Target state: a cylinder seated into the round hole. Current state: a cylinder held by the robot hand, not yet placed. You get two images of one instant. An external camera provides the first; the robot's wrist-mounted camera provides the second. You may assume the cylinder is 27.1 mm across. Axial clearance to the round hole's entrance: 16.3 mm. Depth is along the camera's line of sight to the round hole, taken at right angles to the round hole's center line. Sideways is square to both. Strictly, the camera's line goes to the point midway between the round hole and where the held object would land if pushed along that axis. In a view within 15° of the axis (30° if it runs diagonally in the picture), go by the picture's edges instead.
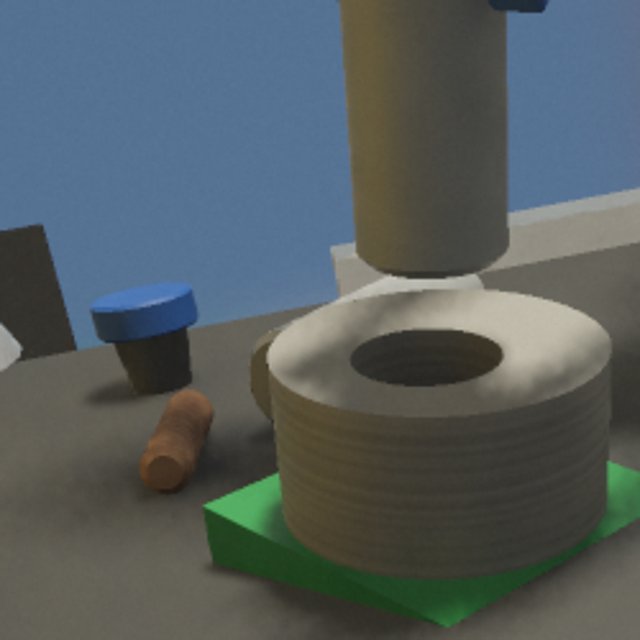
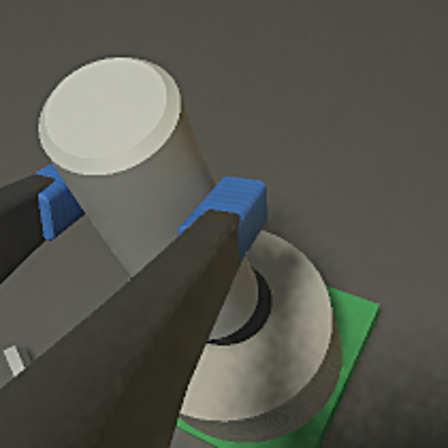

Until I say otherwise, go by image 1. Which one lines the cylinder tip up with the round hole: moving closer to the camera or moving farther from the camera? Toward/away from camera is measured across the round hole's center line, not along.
closer

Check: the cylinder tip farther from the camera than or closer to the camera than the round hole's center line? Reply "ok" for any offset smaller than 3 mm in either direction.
farther

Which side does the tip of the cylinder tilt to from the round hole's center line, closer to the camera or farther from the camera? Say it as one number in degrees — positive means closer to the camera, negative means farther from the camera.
0

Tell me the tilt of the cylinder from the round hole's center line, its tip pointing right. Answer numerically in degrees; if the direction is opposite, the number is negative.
0

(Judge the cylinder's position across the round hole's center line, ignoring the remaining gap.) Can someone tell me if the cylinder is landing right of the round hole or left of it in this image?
It's landing right of it.

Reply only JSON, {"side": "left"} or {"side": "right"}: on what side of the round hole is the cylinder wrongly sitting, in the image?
{"side": "right"}
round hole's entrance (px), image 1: (426, 356)
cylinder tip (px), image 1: (432, 258)
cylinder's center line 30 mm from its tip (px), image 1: (426, 81)
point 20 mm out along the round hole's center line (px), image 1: (422, 246)
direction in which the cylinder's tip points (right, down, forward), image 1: [0.03, 0.85, 0.53]
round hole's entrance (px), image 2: (224, 301)
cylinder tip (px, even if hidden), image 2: (209, 296)
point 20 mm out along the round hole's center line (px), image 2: (206, 272)
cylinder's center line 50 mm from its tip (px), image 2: (150, 196)
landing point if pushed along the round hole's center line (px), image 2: (223, 318)
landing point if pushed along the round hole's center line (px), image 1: (436, 345)

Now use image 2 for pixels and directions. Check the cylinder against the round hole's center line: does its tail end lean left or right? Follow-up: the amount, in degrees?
0°
